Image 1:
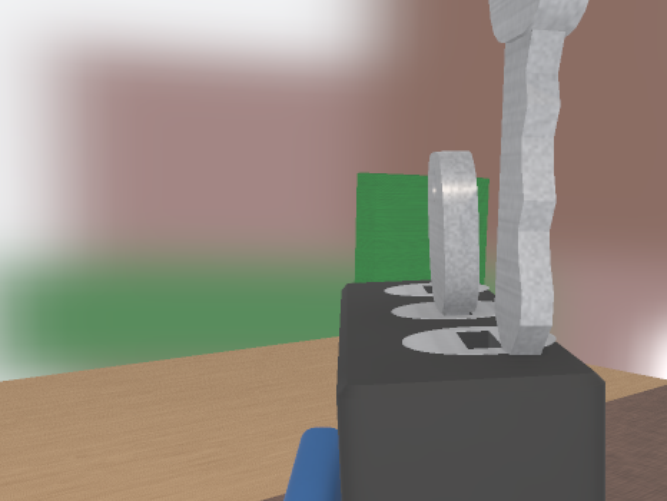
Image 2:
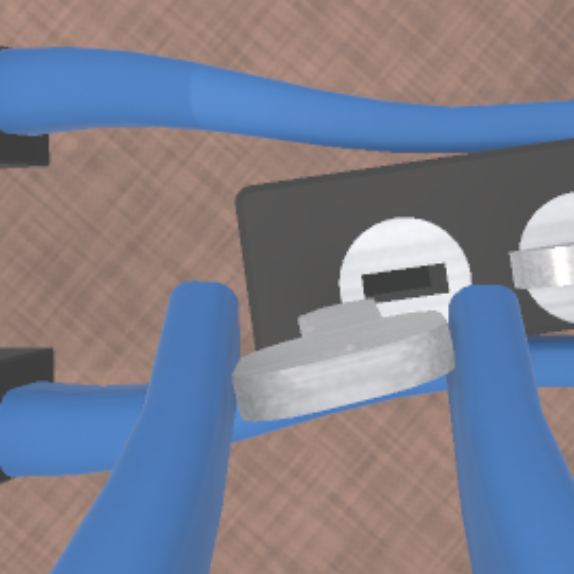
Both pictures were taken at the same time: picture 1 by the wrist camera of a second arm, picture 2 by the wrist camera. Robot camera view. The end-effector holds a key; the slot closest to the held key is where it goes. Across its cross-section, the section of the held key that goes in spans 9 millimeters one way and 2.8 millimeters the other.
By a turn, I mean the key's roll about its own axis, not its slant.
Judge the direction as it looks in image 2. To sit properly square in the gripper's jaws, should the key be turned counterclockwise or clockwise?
clockwise

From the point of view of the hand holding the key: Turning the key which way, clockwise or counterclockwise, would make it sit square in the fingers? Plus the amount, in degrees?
14° clockwise

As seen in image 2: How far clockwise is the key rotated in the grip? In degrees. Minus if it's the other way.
-14

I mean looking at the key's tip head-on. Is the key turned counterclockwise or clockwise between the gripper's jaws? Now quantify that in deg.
14° clockwise
